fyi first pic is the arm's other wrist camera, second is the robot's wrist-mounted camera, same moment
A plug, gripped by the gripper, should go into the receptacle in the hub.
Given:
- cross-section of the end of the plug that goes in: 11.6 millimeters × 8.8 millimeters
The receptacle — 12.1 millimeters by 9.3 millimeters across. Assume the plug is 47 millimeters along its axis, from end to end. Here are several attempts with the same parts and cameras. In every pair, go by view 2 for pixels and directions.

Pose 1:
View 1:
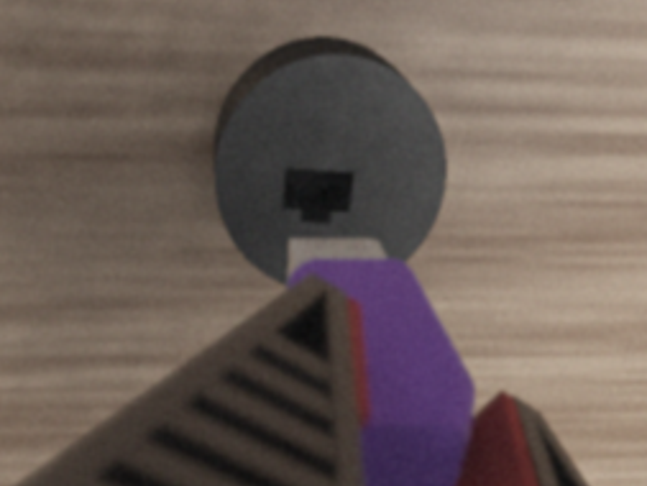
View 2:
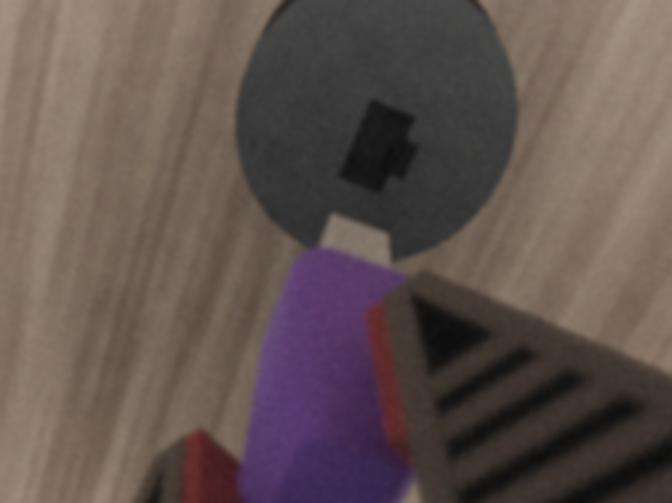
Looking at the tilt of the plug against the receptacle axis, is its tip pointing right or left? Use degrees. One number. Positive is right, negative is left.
-1
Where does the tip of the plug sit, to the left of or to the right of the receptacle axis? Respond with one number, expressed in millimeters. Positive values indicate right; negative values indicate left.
-4.0
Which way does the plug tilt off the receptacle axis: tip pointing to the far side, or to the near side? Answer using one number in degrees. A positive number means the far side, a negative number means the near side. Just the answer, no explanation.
+1
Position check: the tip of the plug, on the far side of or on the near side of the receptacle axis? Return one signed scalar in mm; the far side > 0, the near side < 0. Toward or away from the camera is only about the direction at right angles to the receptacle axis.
+1.8
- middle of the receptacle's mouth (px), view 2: (375, 148)

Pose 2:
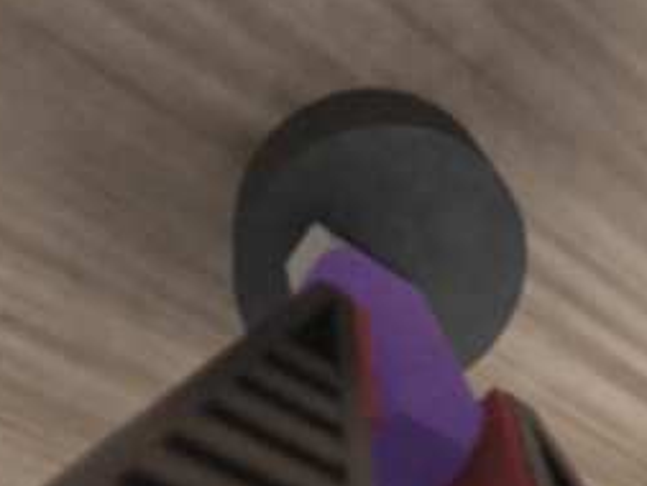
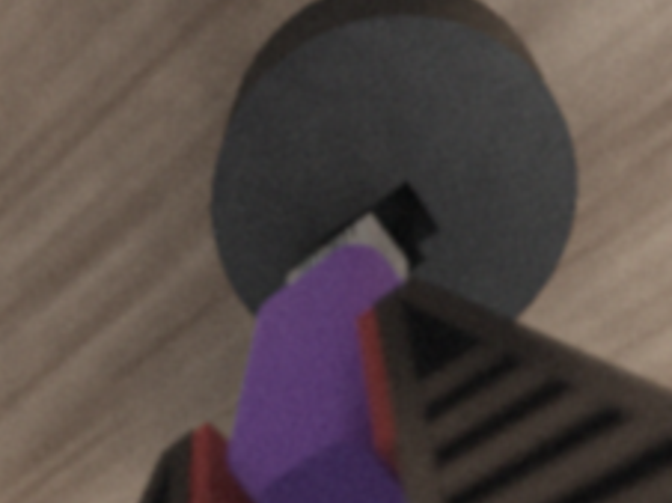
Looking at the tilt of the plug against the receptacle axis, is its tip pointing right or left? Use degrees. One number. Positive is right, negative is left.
+1
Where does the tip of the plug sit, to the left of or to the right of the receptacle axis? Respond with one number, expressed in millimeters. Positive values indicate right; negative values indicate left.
-3.9
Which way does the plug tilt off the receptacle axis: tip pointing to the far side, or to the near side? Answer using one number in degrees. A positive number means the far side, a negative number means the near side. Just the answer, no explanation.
+3
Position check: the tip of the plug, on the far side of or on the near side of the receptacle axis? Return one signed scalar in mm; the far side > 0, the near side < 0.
+2.5
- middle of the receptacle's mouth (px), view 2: (379, 235)

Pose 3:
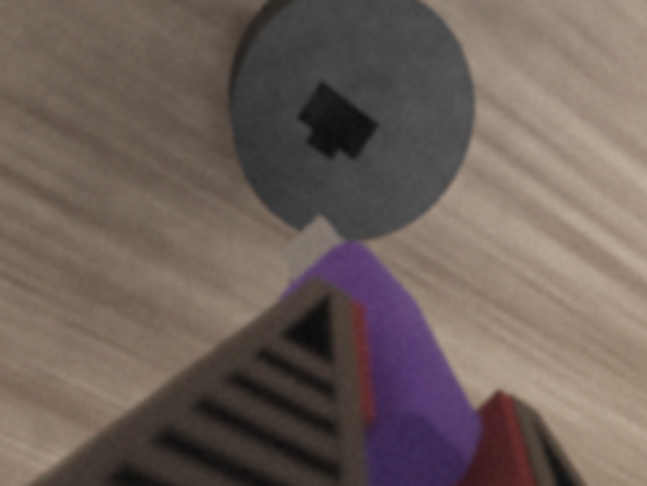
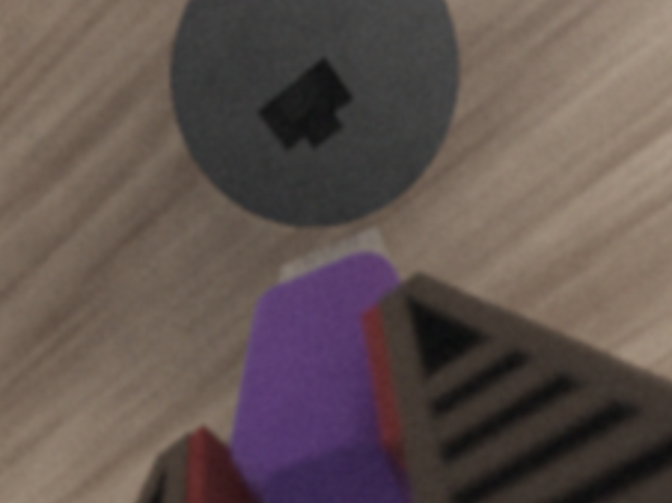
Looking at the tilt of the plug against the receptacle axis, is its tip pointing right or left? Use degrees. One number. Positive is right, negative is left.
-1
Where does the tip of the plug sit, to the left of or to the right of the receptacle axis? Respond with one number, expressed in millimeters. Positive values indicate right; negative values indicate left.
+7.1
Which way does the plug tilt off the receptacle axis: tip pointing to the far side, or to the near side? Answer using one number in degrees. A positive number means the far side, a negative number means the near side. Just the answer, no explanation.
+1
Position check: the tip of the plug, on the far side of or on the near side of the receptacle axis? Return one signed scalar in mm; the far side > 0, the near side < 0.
+7.6
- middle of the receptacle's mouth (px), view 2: (305, 105)

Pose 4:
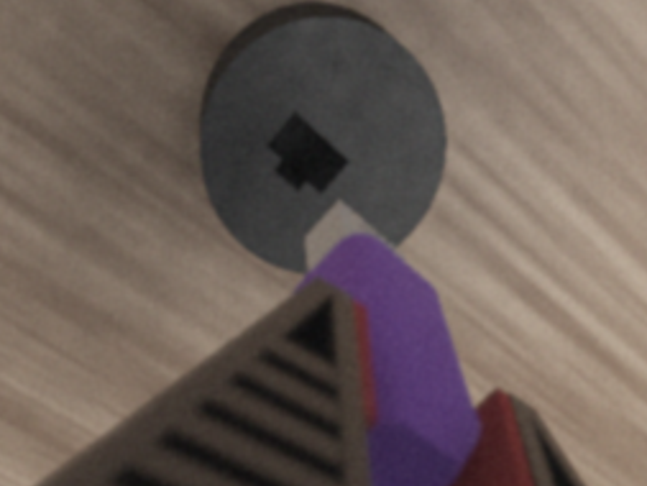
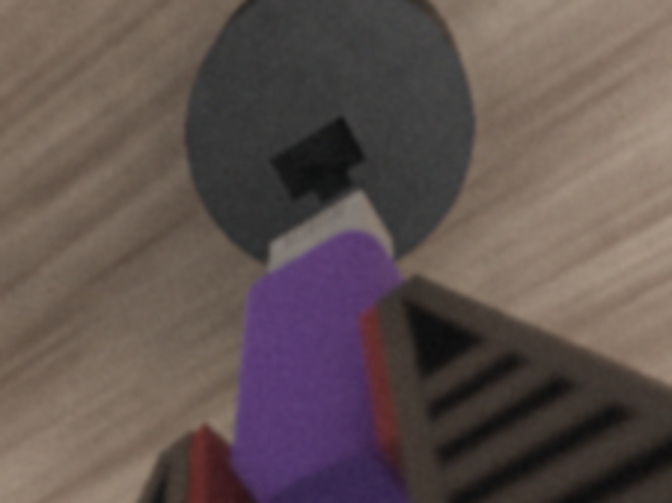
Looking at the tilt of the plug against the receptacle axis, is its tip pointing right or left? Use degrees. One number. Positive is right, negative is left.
-3
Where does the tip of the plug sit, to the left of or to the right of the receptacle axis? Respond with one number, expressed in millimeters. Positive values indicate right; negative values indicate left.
+2.8
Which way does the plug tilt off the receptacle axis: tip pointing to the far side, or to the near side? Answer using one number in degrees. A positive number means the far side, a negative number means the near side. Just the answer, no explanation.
-5
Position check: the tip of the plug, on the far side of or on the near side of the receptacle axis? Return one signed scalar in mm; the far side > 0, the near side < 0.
-1.9
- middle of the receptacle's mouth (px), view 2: (317, 159)
